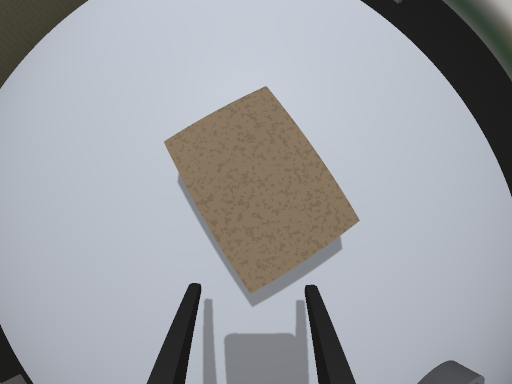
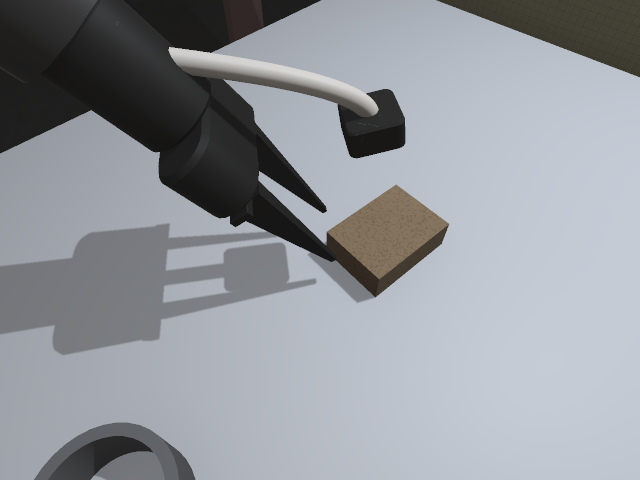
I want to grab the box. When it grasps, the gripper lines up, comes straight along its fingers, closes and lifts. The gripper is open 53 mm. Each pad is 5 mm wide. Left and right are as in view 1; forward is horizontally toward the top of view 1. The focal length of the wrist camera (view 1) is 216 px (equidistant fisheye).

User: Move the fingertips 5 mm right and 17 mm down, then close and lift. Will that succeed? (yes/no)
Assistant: no
